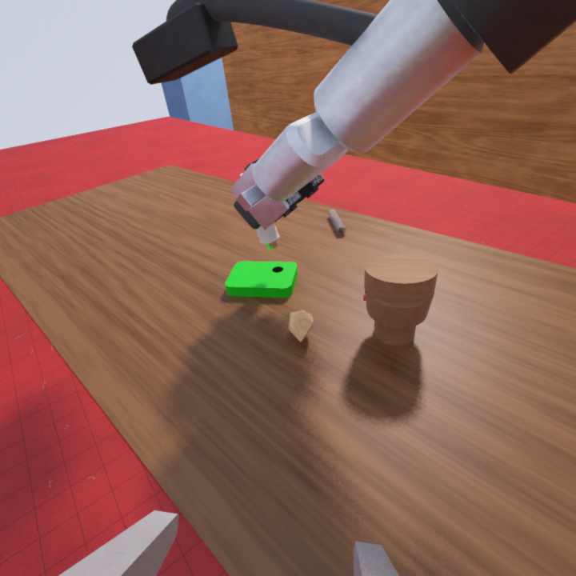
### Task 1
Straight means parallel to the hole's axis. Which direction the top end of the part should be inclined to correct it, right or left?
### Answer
It should be inclined to the right.
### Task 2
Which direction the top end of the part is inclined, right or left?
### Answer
It is inclined to the left.
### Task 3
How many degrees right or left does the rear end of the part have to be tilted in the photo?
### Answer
12° right.
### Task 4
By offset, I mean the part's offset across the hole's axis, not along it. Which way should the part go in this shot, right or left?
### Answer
It should go right.
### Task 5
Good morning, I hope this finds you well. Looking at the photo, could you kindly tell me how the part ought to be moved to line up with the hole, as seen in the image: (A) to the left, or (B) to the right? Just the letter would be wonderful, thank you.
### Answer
B
